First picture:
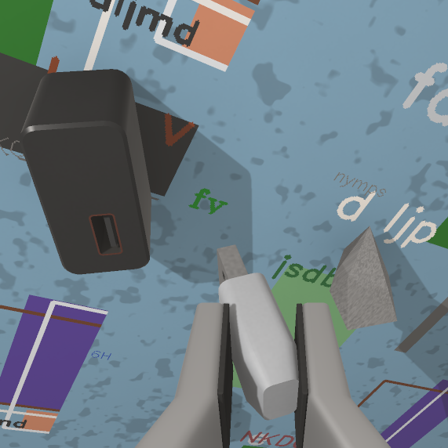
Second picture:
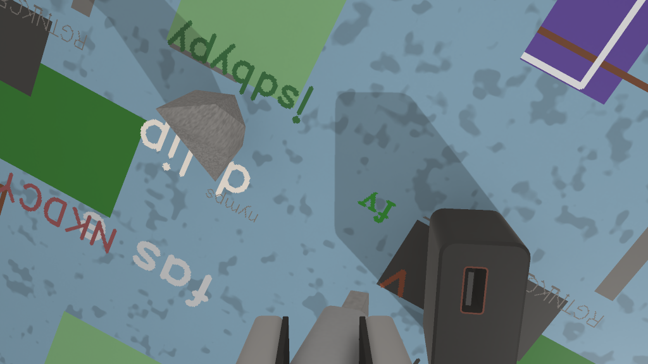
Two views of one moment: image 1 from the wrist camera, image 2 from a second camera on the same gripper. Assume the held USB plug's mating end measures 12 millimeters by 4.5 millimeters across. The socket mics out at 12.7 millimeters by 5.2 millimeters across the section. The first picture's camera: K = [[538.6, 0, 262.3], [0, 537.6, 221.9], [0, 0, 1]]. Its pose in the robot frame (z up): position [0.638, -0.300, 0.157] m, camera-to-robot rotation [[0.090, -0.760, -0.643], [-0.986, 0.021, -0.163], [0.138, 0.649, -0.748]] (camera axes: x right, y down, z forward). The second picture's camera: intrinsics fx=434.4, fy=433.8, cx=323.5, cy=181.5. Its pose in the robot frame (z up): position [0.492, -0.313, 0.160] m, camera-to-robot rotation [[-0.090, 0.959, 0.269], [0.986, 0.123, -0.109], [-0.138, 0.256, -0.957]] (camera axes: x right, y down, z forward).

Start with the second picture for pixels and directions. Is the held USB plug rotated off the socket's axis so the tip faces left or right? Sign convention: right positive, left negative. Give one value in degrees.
+10
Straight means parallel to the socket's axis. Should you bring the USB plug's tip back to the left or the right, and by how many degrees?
The left, 10°
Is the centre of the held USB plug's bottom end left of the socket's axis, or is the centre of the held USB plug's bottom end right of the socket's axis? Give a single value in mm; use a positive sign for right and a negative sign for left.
-28.4
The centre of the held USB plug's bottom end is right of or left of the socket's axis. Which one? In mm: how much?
28.4 mm left
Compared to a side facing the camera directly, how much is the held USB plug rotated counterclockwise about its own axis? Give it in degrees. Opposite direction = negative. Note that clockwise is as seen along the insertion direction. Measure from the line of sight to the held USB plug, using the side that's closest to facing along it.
+20
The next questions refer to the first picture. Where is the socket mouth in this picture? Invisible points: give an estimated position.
(106, 235)
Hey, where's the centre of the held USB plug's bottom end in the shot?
(227, 264)
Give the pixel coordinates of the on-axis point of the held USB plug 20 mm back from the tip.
(253, 330)
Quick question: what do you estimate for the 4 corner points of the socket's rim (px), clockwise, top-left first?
(90, 216), (112, 214), (121, 252), (100, 254)
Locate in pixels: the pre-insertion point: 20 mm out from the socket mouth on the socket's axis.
(99, 295)
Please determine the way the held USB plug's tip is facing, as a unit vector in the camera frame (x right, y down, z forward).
[-0.32, -0.62, 0.71]
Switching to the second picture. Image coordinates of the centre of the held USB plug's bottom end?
(359, 313)
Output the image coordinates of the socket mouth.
(473, 290)
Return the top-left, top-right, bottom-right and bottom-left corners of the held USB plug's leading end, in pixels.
(350, 289), (369, 292), (367, 338), (349, 334)
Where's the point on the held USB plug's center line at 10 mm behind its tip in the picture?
(348, 338)
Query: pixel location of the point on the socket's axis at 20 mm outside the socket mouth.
(491, 336)
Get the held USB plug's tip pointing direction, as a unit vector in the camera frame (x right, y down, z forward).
[0.32, -0.24, 0.92]
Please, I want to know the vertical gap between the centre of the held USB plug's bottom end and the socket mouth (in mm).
14.6
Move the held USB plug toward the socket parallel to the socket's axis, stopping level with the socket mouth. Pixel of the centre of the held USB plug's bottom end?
(362, 284)
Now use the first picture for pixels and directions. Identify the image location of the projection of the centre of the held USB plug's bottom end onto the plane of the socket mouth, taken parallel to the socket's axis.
(222, 223)
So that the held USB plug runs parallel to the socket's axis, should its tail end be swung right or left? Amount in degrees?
10° left
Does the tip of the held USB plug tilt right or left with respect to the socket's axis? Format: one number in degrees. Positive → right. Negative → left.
-10
